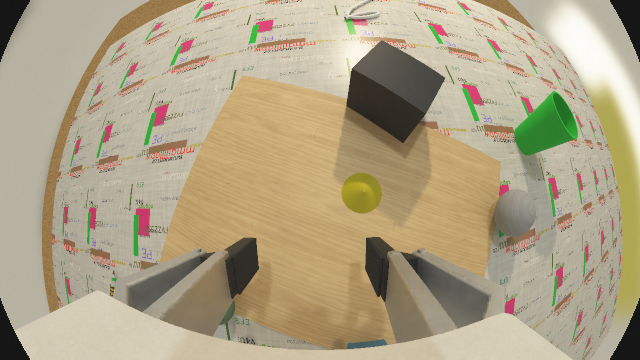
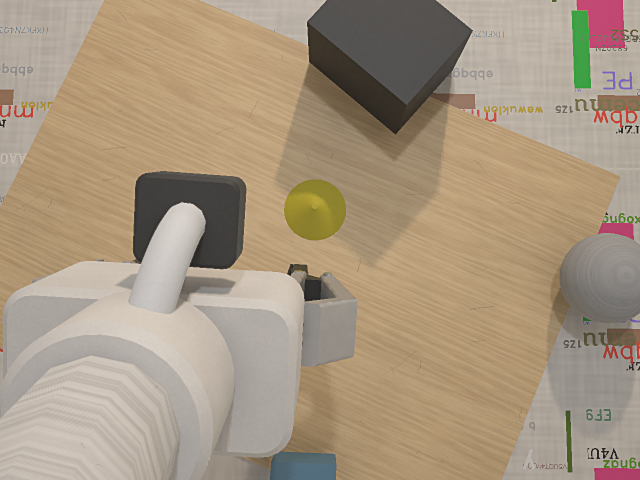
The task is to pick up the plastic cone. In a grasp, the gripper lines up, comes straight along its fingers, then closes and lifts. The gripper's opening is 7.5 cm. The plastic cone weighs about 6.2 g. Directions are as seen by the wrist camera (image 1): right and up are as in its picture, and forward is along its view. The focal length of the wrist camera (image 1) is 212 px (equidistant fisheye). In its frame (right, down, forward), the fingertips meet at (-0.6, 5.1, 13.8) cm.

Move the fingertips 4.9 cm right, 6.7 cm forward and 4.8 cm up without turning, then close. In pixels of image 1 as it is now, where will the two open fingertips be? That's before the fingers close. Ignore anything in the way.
(325, 184) and (399, 182)

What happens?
It slips out of the fingers as they lift.
